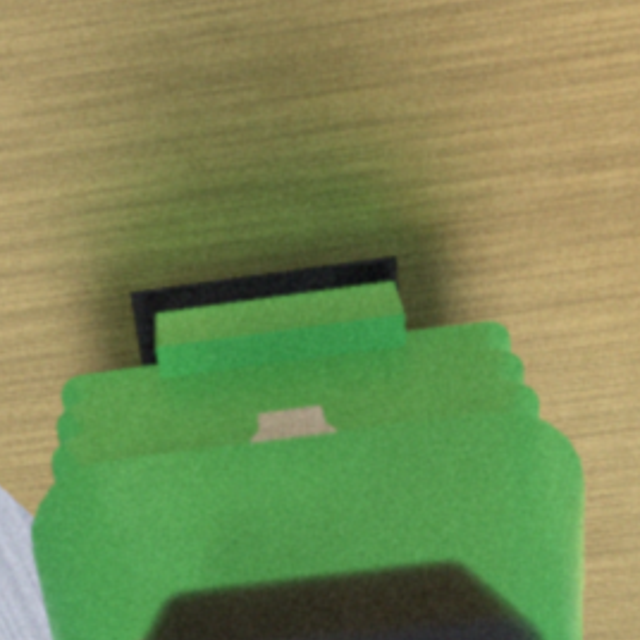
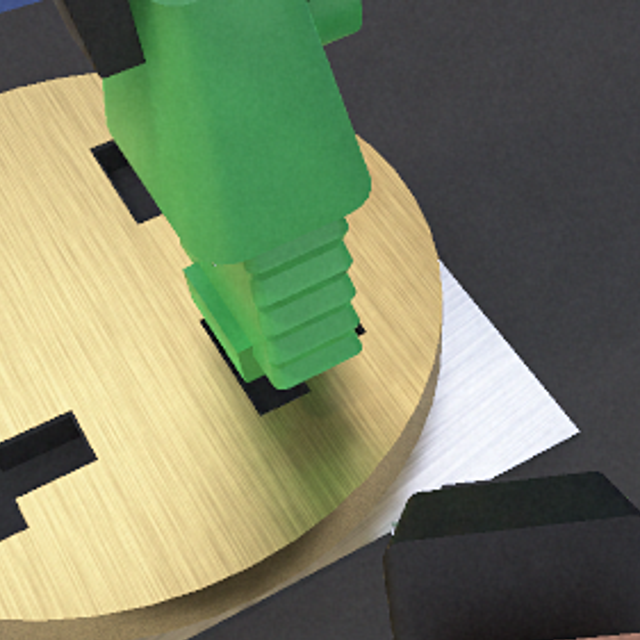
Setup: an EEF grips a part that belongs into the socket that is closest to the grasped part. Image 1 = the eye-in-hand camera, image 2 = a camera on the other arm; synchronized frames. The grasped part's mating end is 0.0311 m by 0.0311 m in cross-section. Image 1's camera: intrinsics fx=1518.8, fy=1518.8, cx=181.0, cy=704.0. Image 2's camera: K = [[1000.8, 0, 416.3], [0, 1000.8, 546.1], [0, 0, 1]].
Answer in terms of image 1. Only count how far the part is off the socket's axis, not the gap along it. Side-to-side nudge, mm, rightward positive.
-1 mm
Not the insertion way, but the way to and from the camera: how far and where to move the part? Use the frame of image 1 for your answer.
3 mm farther from the camera
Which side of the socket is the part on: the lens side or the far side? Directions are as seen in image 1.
the lens side
